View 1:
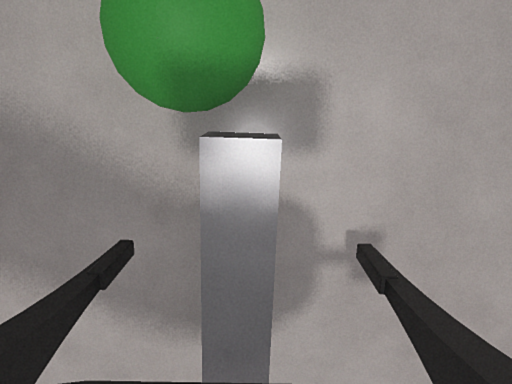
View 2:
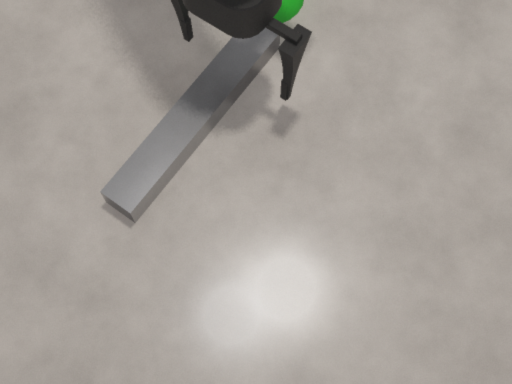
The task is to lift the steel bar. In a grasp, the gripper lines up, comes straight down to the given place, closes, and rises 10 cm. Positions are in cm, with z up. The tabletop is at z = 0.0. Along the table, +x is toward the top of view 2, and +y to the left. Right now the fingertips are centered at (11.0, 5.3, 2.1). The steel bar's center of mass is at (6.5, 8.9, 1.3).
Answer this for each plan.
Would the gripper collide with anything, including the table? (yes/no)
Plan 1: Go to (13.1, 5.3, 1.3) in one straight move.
no
